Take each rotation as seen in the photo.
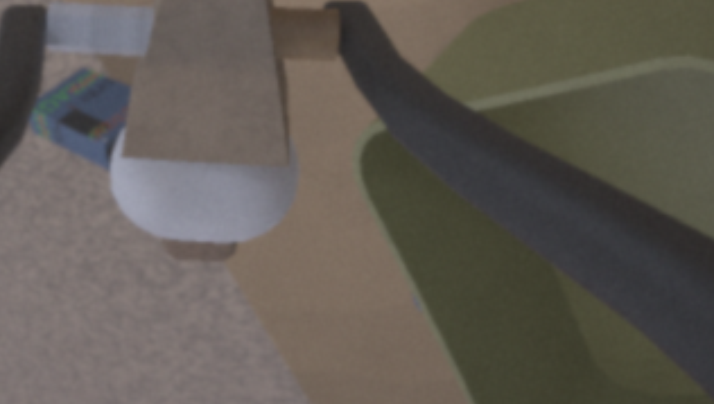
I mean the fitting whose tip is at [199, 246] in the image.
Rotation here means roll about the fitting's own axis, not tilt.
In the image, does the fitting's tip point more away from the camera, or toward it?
Away

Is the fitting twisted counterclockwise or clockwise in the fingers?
Clockwise
